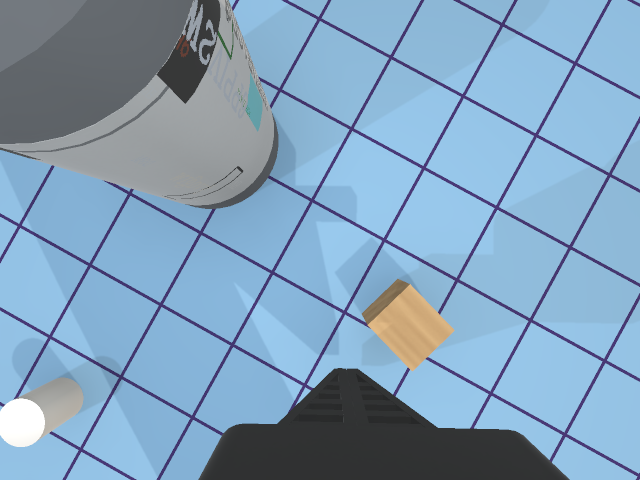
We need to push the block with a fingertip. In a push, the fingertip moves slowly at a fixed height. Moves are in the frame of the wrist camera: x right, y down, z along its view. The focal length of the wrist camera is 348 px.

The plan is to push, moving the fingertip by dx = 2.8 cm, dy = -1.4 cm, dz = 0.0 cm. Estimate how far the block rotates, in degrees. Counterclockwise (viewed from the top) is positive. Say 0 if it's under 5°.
44
